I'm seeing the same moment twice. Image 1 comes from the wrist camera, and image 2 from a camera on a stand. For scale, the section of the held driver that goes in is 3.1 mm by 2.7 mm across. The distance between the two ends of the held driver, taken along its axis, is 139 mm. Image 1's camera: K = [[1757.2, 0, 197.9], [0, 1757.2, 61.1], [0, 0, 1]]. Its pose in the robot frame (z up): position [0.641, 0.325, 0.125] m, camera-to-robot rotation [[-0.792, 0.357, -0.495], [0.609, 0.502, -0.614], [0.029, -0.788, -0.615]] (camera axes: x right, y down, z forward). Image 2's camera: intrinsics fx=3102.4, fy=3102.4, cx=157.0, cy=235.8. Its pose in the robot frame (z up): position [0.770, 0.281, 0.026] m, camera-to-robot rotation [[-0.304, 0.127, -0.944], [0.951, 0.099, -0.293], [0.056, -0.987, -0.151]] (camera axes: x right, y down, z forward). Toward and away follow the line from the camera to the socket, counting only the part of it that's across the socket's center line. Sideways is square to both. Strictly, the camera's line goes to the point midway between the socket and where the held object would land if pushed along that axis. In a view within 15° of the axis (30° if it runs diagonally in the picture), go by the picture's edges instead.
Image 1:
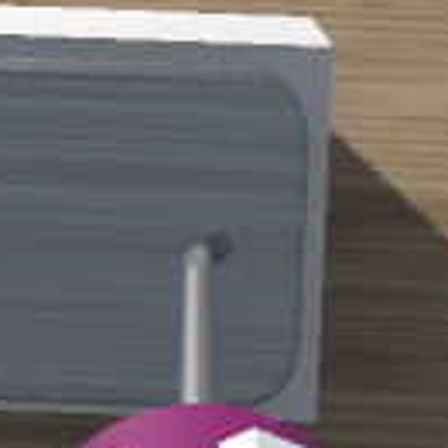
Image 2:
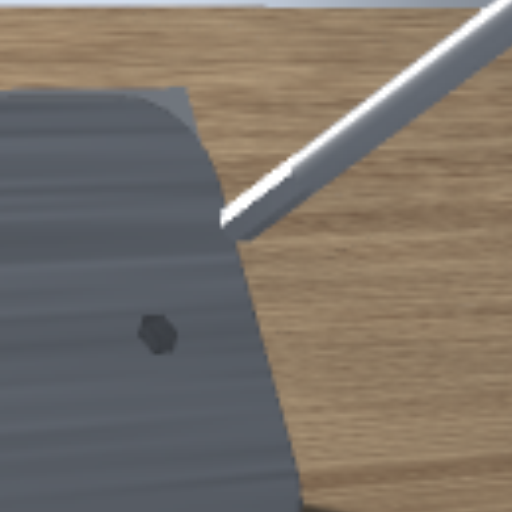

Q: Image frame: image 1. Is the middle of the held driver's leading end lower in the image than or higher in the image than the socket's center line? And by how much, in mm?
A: 2 mm higher

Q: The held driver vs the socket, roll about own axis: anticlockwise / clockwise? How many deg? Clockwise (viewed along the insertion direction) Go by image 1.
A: Hard to tell from this view: probably between 21.0° clockwise and 7.0° anticlockwise. A closer look or another angle would help.

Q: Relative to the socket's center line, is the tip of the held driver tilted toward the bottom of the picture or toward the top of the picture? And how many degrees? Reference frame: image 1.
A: 0.2° down

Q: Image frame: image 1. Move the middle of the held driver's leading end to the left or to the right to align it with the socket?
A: right

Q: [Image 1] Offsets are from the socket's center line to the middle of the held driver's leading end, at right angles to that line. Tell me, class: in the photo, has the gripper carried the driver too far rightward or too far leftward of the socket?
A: It has carried it too far leftward.

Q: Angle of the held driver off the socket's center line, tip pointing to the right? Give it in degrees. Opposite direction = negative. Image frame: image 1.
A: -0.2

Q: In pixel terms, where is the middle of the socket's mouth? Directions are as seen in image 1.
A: (217, 247)

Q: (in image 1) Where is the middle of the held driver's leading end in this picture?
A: (198, 257)

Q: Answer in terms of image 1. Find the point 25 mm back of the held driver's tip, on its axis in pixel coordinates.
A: (198, 315)

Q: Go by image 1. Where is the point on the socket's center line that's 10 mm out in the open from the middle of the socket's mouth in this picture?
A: (217, 266)

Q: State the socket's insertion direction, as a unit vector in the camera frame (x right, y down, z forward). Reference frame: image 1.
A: [0.00, -0.11, 0.99]

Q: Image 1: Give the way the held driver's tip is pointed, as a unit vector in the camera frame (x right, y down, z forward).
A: [0.00, -0.10, 0.99]

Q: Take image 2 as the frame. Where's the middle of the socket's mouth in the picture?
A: (158, 333)

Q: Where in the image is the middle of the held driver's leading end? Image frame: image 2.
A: (235, 226)

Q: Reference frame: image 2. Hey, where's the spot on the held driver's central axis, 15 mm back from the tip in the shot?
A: (348, 141)

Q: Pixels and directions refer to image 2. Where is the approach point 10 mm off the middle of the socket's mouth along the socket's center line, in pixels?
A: (224, 285)

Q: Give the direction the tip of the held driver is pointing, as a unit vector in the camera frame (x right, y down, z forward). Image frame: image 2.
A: [-0.50, 0.39, 0.77]

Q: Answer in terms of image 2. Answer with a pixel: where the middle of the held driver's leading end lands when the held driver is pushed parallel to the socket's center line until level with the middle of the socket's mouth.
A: (127, 308)

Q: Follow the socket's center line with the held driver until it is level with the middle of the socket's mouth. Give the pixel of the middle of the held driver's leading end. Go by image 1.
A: (199, 227)
